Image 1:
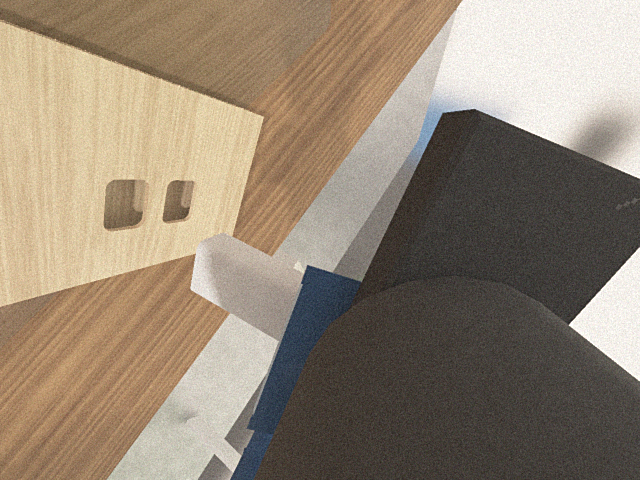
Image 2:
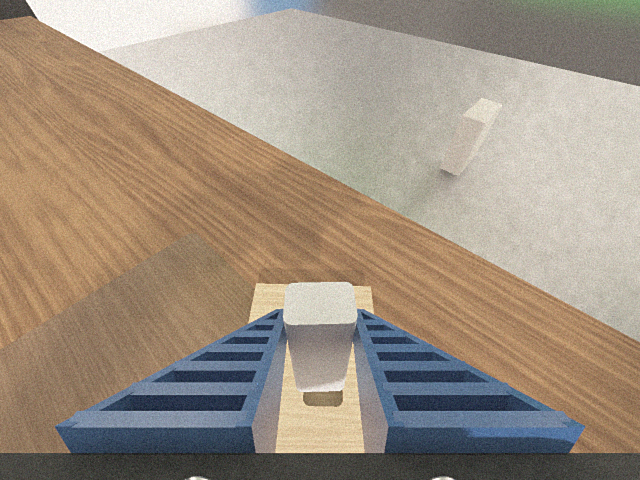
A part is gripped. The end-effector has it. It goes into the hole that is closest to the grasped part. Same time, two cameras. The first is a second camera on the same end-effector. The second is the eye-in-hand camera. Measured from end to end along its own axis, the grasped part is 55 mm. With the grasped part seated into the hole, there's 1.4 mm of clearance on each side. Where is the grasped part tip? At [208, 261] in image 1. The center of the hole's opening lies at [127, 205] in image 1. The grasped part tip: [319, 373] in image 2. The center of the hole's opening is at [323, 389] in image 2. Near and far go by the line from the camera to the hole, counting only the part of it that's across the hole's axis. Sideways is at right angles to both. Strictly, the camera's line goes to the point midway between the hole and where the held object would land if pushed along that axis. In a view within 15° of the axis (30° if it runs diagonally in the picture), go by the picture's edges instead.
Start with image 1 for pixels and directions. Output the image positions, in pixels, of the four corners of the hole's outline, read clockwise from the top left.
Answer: [106, 179], [150, 179], [144, 227], [102, 232]

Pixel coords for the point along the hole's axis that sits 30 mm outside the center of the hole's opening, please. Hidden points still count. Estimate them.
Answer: [174, 238]

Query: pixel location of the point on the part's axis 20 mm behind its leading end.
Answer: [256, 287]

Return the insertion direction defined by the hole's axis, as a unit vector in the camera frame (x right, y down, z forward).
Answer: [-0.83, -0.47, 0.31]

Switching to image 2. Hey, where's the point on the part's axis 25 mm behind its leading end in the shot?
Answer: [319, 348]

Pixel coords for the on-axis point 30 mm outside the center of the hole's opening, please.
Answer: [324, 378]

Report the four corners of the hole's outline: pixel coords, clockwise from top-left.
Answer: [304, 373], [342, 374], [343, 406], [302, 405]

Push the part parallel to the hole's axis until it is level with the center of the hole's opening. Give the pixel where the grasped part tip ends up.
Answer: [318, 393]

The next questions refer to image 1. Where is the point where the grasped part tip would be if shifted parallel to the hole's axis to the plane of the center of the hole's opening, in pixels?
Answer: [122, 200]

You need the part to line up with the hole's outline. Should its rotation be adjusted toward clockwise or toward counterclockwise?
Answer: It should be adjusted toward clockwise.

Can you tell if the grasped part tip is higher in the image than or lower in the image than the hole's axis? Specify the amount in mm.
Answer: 1 mm higher

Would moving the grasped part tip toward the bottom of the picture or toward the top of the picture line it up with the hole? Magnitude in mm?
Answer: 1 mm down

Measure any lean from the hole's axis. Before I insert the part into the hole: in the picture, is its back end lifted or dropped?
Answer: Lifted

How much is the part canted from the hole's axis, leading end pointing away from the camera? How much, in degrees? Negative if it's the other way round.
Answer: -5

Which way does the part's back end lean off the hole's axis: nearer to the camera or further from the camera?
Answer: Further

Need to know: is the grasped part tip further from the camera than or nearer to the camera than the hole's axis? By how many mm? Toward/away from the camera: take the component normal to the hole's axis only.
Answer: 3 mm nearer

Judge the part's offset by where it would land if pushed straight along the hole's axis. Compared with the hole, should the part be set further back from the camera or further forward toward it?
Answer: Further back

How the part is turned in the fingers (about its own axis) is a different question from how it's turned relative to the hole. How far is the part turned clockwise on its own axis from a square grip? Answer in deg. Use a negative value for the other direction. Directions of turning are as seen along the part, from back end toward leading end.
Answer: -2

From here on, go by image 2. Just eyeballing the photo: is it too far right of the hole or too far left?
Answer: It's too far left.

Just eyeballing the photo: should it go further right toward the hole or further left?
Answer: It should go further right.

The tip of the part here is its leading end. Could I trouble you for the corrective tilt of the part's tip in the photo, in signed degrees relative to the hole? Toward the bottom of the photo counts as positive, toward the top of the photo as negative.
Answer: -7°
